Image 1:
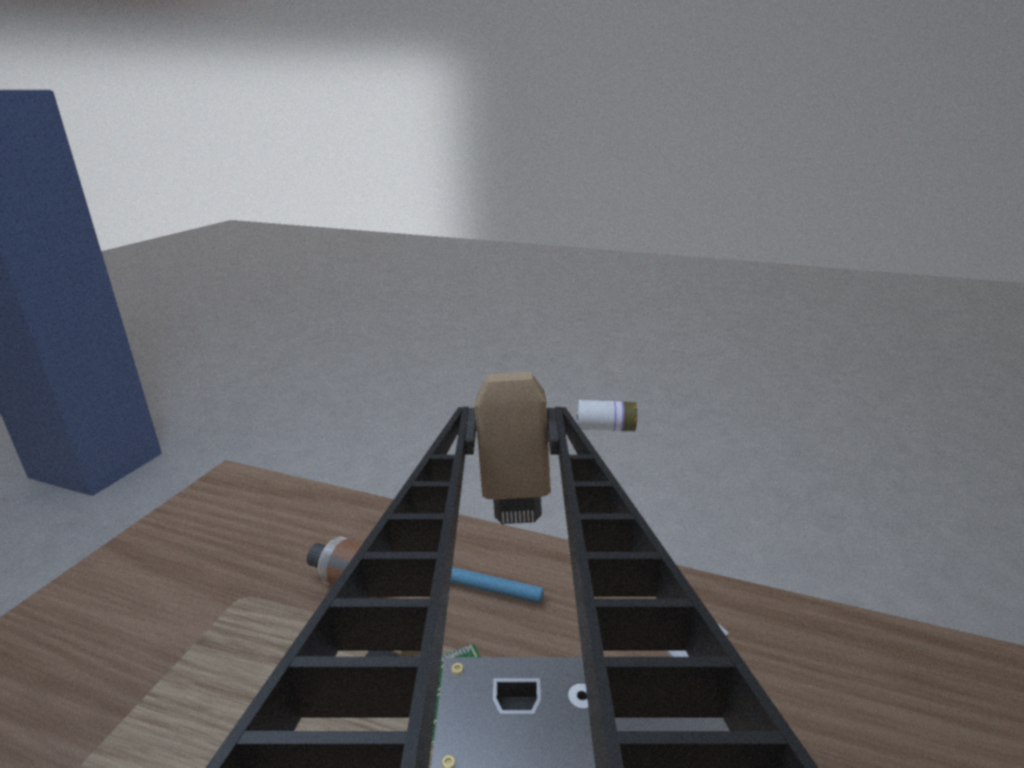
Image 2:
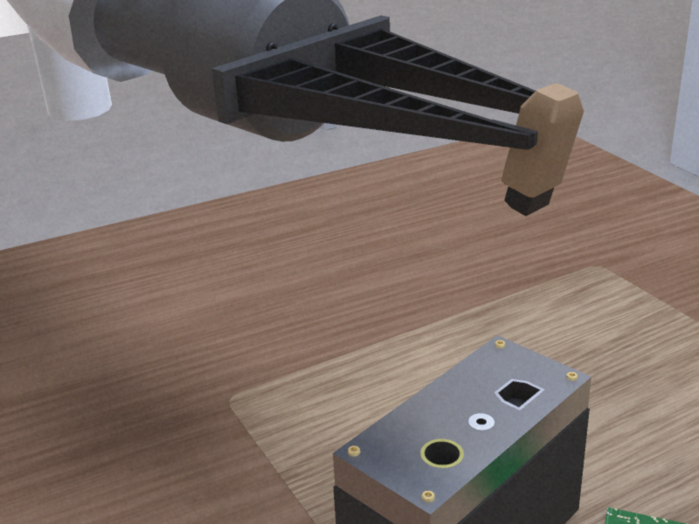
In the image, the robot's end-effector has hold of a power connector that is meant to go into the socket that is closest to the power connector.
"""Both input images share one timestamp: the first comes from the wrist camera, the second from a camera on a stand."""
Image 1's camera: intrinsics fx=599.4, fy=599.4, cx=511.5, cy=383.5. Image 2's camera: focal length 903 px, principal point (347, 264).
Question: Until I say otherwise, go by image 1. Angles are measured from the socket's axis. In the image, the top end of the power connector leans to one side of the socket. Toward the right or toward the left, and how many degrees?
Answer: Toward the left, 4°
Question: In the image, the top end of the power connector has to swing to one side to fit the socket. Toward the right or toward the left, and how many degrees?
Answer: Toward the right, 4°
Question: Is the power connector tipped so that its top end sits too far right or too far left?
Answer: left
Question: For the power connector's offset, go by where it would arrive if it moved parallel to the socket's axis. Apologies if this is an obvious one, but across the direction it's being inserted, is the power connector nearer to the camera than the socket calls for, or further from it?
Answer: nearer
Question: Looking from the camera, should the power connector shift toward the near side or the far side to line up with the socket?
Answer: Far side
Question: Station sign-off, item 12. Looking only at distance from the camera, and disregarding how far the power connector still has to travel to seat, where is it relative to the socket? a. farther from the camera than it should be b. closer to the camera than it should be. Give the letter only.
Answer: b
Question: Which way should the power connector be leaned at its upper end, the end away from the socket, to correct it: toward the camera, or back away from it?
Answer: Toward the camera
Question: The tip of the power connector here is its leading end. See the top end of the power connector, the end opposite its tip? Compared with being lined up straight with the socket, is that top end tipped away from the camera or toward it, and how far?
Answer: Away from the camera, 11 degrees.
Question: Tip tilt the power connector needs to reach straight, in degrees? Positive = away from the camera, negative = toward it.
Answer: +11°
